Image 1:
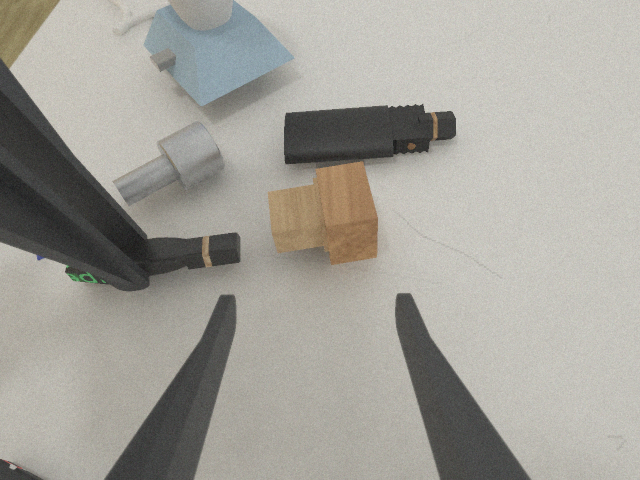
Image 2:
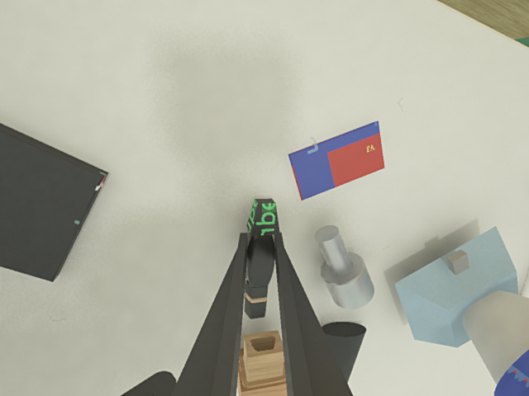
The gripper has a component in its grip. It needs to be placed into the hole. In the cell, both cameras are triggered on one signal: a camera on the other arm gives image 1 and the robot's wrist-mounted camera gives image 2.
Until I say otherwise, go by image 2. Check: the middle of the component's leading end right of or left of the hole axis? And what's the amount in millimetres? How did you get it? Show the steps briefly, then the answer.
Leading end at (256, 313), hole at (263, 343)
Gap along the axis ≈ 12.5 mm
Pushed straight in, it lands at (255, 334)
Its miss has a component of 8.5 px left
Scale that way ≈ 2.12 px/mm
Offset = 8.5 / 2.12 = 4.0 mm
Answer: left, 4.0 mm
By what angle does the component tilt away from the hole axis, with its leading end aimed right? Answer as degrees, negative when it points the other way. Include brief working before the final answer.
Leading end at (256, 313)
50 mm back along its center line: (264, 214)
If it were straight, that would be at (259, 214)
The difference has a component of 4.7 px right
At about 2.5 px/mm, that's 4.7 / 2.5 = 1.9 mm
Its tail end leans asin(1.9 / 50) = 2° that way, so its leading end points left
Answer: -2
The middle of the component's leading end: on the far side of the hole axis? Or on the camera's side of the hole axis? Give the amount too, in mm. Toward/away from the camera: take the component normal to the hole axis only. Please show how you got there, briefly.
Image 2: leading end at (256, 313), hole at (263, 343)
Image 1: leading end at (238, 245), hole at (272, 222)
Let g be the gap along the axis, d the offset away from image 2's camera, and s the offset to the right in image 2
s ≈ -4.0 mm
In image 2 it looks 11.7 mm out along the axis: 0.66 g + 0.75 d + 0.02 s = 11.7
In image 1 it looks 12.2 mm out along the axis: 1.0 g - 0.08 d - 0.04 s = 12.2
Solving: g = 12.4 mm, d = 4.8 mm
Answer: far side, 4.8 mm
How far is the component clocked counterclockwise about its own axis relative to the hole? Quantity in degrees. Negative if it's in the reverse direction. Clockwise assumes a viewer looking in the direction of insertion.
+3
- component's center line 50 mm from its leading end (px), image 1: (89, 265)
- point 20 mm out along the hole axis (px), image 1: (211, 232)
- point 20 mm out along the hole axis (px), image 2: (265, 308)
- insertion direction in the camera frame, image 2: [-0.04, 0.94, 0.34]
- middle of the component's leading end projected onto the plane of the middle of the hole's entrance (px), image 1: (276, 239)
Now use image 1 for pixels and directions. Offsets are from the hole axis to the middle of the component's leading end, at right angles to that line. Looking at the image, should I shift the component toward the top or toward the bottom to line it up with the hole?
Shift it toward the top of the image.
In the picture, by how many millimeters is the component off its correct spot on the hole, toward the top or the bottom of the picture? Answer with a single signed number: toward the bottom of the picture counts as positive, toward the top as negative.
+5.5 mm
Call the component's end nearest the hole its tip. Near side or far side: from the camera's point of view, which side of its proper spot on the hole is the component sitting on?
Far side
